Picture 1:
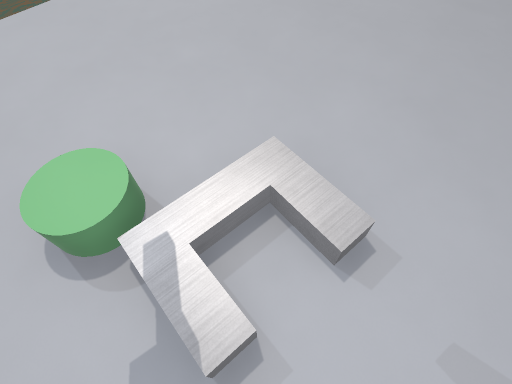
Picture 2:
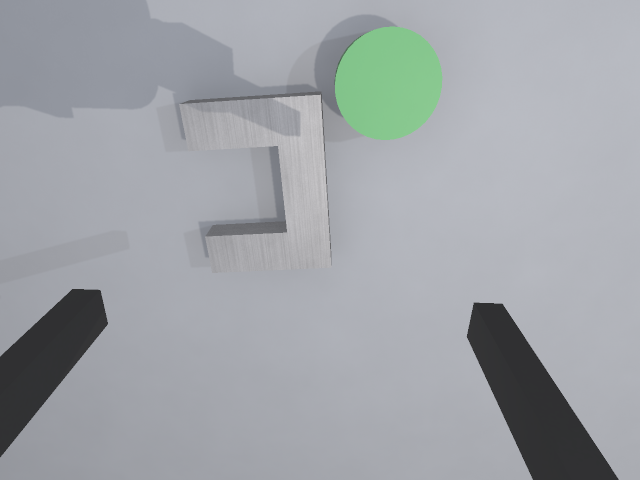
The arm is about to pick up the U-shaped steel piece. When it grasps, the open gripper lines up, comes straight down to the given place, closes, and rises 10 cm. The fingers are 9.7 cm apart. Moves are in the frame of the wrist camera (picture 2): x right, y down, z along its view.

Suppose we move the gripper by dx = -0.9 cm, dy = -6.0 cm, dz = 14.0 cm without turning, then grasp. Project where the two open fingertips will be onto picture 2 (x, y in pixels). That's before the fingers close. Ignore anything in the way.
(209, 168) and (370, 173)

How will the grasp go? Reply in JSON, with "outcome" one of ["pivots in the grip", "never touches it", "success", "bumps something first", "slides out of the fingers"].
{"outcome": "success"}
